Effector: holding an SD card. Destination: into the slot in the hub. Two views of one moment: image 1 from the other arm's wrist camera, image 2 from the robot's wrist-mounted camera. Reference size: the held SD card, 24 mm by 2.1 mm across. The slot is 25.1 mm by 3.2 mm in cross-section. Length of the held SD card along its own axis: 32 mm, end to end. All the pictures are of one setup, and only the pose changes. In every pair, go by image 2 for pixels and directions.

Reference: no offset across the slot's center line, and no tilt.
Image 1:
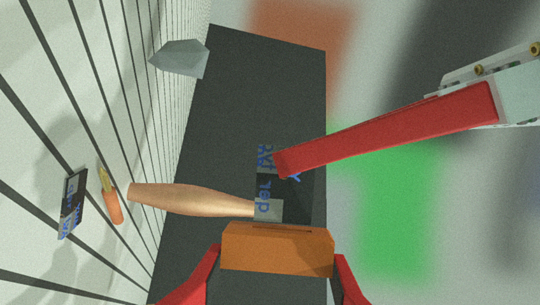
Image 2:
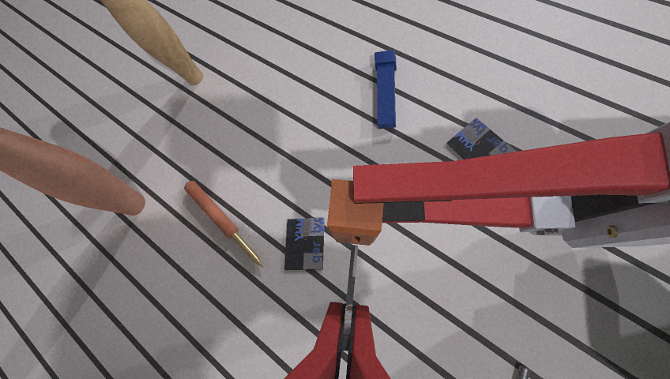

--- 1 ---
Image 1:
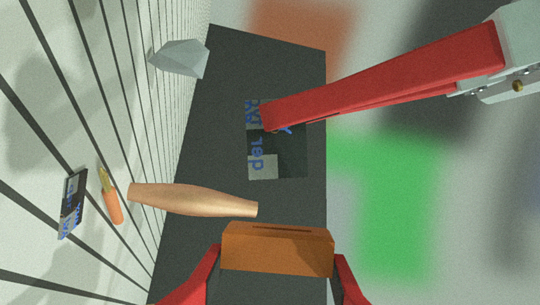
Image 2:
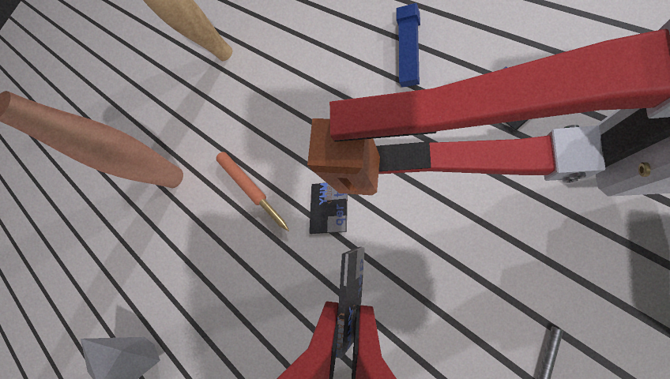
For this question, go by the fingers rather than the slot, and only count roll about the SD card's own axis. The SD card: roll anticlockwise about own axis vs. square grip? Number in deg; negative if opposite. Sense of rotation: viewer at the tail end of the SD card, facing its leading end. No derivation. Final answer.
+13
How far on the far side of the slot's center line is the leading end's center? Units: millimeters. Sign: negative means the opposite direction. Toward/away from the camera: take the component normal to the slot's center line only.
+2.2
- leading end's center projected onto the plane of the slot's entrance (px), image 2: (359, 186)

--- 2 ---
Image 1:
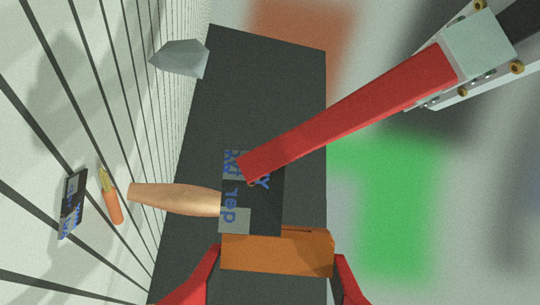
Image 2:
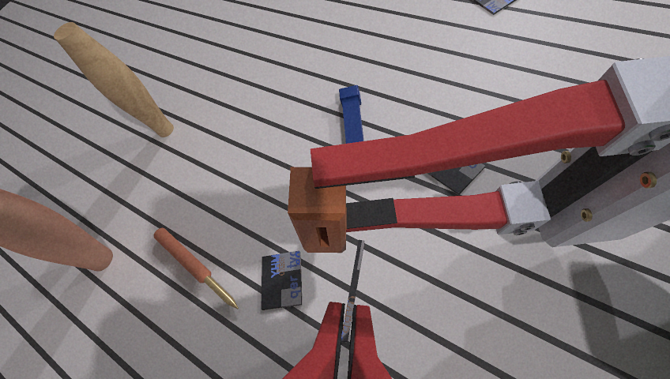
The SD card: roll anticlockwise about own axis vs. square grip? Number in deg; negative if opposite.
0
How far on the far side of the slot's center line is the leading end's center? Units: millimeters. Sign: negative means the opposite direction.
+12.0
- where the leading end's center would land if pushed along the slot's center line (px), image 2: (360, 247)

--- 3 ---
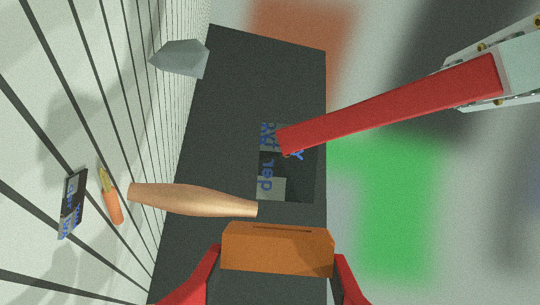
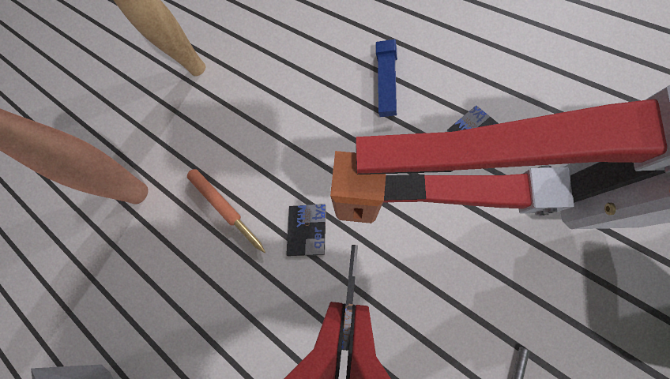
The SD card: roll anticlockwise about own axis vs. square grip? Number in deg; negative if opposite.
0
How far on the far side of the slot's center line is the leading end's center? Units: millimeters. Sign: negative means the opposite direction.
-0.4
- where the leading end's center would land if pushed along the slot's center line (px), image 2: (357, 213)

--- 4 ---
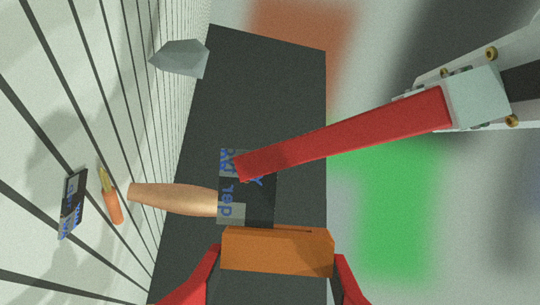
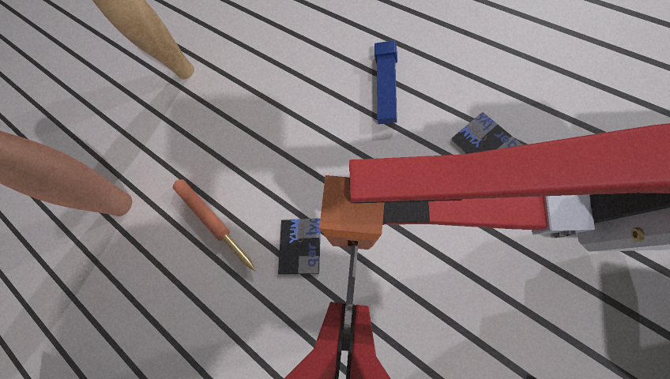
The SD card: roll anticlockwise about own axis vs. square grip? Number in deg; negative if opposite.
0
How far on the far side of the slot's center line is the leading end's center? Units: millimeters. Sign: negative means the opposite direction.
+15.4
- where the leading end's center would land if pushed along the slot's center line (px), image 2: (354, 247)
